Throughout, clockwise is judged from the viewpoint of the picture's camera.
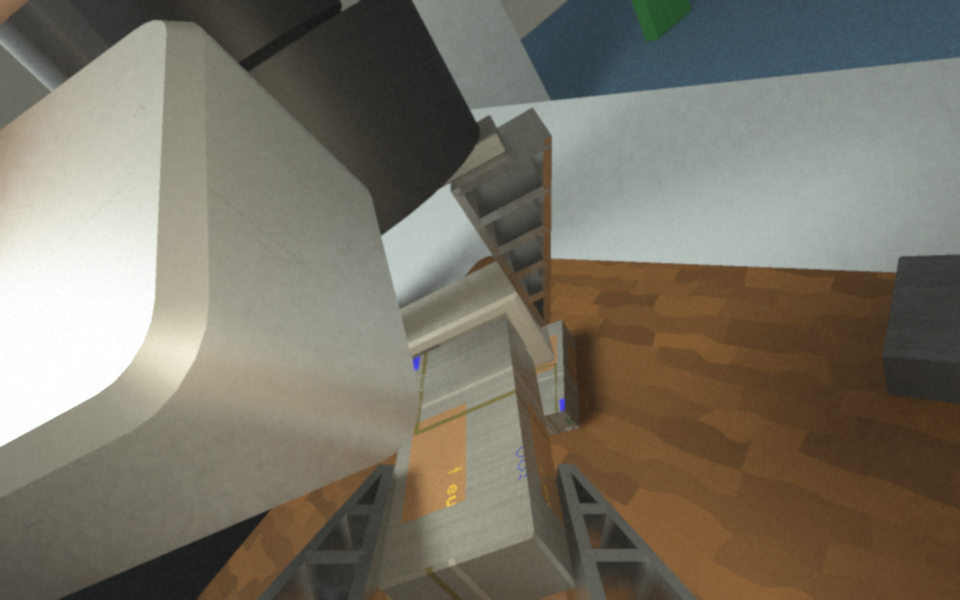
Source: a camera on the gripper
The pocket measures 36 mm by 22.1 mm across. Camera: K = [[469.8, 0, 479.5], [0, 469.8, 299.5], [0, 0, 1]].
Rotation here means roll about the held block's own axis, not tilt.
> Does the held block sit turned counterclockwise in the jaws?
Yes
